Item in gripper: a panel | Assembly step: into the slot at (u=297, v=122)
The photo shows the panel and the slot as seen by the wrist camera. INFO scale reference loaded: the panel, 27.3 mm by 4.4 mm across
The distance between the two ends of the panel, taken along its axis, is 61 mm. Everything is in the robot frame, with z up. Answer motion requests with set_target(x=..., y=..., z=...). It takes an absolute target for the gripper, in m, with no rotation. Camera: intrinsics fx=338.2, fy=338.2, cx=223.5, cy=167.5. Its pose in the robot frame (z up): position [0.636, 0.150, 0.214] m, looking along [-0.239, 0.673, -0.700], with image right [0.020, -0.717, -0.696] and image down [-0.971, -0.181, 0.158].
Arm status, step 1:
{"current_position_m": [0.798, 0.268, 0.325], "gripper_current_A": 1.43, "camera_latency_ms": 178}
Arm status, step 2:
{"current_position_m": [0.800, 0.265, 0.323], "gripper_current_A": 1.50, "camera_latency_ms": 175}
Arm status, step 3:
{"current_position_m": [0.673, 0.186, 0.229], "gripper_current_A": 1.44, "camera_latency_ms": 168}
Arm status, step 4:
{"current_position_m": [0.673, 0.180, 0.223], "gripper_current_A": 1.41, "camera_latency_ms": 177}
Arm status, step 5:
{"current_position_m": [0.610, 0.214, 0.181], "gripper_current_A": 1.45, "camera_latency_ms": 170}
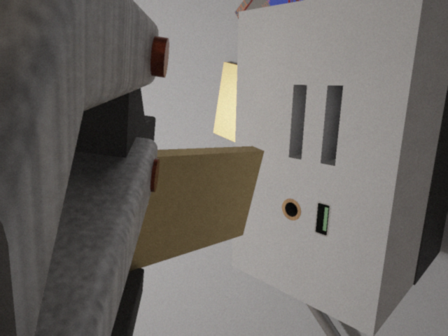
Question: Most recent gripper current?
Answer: 1.45 A

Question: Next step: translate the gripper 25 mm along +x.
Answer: set_target(x=0.635, y=0.214, z=0.181)

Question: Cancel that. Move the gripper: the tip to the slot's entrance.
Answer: set_target(x=0.627, y=0.224, z=0.140)

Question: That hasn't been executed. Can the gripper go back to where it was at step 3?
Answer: set_target(x=0.673, y=0.186, z=0.229)
